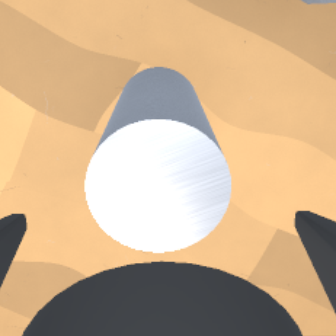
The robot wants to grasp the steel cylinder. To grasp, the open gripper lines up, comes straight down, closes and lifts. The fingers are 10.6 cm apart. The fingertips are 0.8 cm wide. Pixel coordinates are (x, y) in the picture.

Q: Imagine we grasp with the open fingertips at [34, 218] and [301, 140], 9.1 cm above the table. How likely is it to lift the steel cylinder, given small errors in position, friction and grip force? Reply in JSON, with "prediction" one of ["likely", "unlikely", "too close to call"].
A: {"prediction": "too close to call"}
